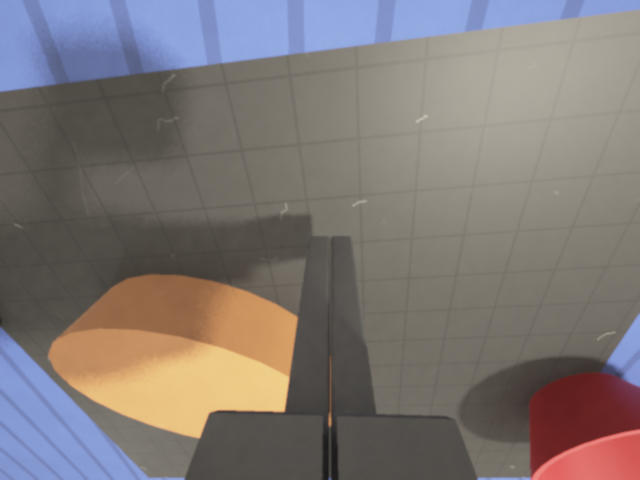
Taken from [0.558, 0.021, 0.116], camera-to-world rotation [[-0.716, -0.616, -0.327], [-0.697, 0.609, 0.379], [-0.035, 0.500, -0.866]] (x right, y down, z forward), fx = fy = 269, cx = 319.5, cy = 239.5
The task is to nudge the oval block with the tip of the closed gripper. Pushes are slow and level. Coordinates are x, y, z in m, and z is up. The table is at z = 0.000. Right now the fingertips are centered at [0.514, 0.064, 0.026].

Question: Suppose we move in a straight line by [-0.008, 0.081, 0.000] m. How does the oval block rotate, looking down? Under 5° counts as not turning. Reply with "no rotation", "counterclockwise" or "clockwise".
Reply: no rotation

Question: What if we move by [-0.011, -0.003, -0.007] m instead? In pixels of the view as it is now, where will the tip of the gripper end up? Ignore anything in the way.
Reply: [351, 262]

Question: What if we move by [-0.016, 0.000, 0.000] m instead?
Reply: [356, 281]
